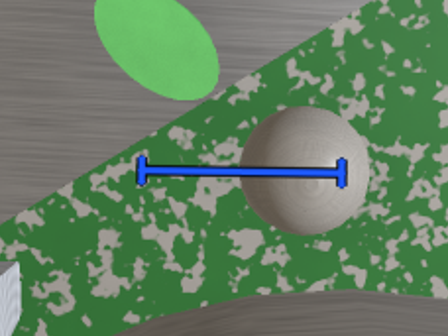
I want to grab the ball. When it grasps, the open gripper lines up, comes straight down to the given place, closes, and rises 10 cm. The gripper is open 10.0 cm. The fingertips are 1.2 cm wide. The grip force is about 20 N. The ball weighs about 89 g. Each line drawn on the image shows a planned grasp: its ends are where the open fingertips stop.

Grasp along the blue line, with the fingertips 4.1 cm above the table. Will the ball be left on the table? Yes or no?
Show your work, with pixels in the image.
Open fingertips: [141, 170] and [341, 173]
Way in: a finger hits the ball at [348, 183].
Answer: Yes
